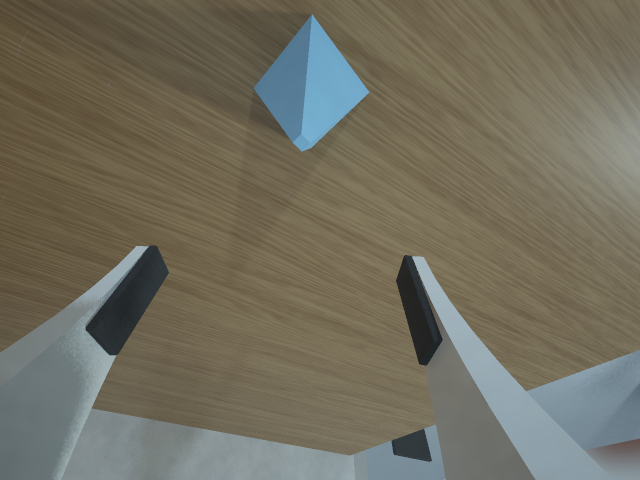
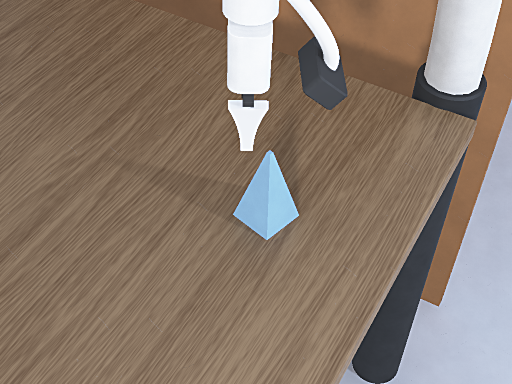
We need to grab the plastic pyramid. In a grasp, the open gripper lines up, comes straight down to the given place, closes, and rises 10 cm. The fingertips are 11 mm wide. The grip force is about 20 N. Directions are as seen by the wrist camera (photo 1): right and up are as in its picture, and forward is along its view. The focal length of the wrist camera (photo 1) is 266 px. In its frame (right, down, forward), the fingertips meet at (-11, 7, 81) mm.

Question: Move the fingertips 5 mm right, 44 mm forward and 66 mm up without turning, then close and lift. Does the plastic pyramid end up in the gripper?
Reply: Yes

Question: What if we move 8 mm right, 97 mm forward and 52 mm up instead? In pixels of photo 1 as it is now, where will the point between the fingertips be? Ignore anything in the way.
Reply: (315, 173)

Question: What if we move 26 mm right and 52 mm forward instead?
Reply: (349, 254)
